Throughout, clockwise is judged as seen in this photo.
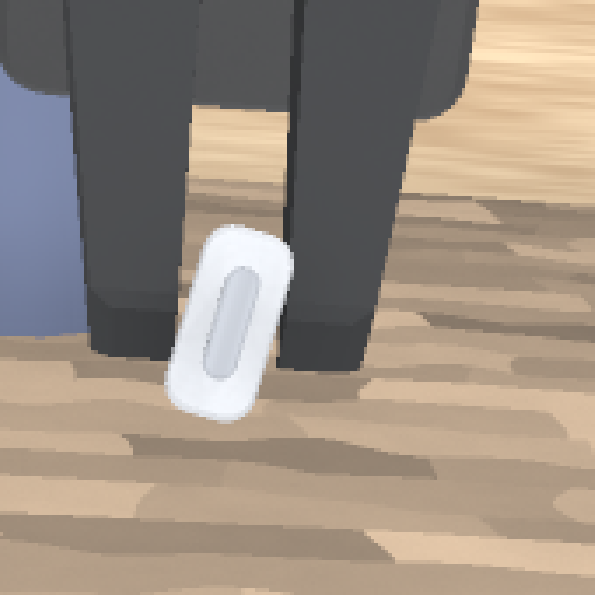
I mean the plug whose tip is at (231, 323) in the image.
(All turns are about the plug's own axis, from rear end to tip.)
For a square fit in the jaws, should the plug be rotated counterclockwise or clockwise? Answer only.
Counterclockwise
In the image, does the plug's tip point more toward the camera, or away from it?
Toward
